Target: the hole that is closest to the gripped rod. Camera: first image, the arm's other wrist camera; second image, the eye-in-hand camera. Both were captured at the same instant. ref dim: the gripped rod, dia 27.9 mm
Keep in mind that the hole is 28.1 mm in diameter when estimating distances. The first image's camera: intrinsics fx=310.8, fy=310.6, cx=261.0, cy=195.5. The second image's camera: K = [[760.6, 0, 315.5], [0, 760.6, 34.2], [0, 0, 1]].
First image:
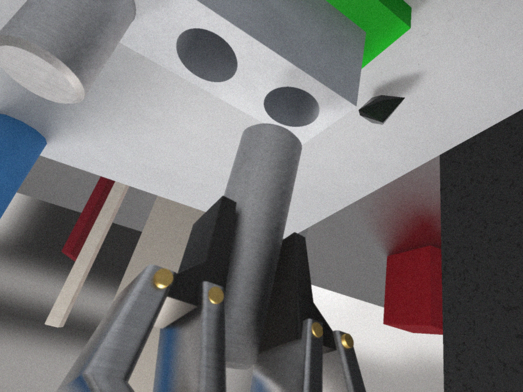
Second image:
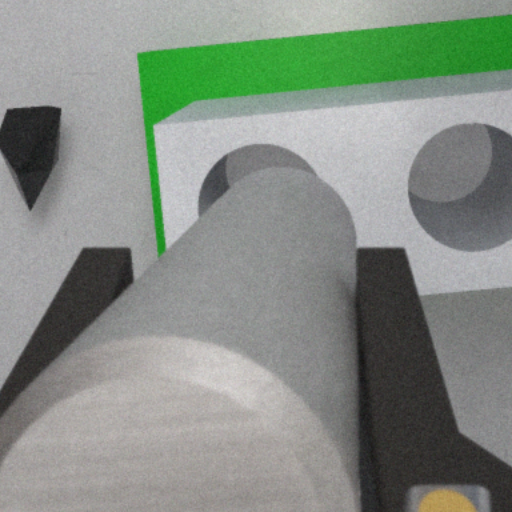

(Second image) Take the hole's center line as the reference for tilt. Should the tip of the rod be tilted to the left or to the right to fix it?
The tip should be tilted to the left.

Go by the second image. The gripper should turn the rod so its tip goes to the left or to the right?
So the tip goes to the left.

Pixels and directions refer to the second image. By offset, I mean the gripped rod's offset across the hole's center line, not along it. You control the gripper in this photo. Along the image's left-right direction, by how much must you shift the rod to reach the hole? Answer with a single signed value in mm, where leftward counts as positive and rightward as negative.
+5.8 mm

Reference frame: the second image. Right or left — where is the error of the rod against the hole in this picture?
Right

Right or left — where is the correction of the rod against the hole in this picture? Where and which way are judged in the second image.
Left

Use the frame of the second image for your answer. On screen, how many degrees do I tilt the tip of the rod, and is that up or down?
3.1°, up

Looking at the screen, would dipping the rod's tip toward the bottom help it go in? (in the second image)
No
